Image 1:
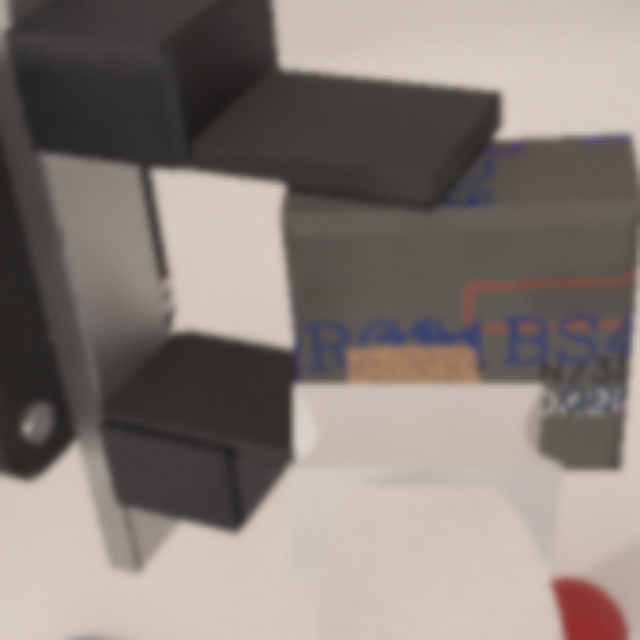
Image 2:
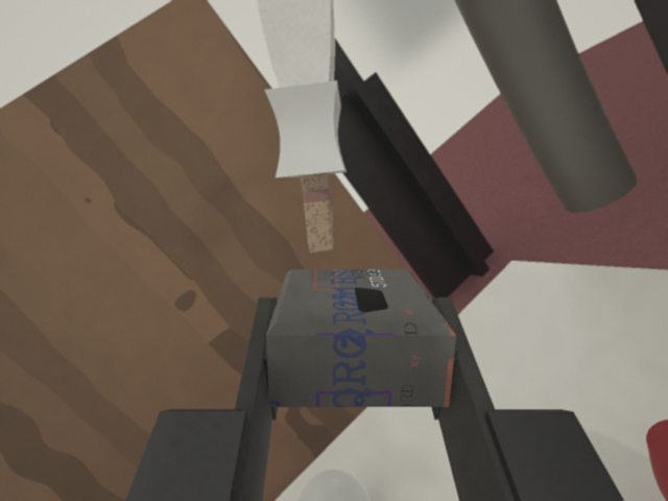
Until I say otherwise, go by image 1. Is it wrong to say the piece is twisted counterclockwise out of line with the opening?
Yes

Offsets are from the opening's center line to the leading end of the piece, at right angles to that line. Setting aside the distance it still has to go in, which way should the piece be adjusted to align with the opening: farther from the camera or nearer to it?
Farther

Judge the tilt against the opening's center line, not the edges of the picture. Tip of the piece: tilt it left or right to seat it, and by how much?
Right by 3°

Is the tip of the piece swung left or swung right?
It's swung left.

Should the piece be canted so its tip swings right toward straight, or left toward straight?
Right

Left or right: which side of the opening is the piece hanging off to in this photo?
left

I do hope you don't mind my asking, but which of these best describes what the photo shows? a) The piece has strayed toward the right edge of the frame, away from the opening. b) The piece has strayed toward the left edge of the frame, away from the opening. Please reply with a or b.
b

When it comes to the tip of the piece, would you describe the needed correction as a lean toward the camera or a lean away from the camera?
Toward

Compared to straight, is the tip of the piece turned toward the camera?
No
